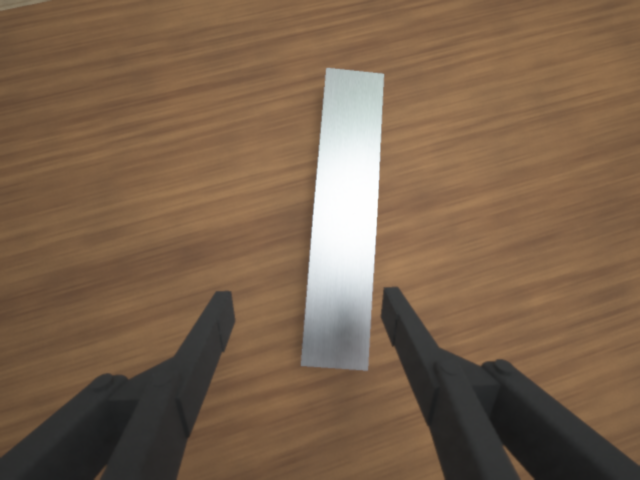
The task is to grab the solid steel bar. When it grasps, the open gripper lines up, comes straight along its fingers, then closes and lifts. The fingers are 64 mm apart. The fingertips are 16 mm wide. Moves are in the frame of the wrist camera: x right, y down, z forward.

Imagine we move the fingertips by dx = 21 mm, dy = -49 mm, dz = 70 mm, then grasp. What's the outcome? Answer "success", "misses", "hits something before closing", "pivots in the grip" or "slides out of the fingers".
success
